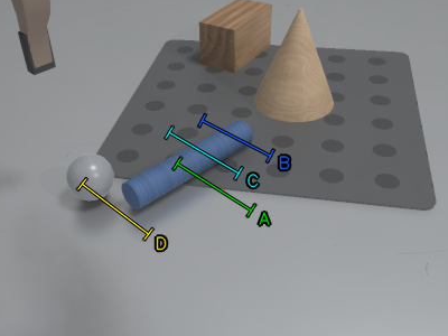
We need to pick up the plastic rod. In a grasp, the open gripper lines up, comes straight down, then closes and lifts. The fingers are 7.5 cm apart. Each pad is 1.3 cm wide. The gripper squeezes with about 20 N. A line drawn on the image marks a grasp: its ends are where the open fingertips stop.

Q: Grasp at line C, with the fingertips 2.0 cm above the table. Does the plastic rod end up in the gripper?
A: No.
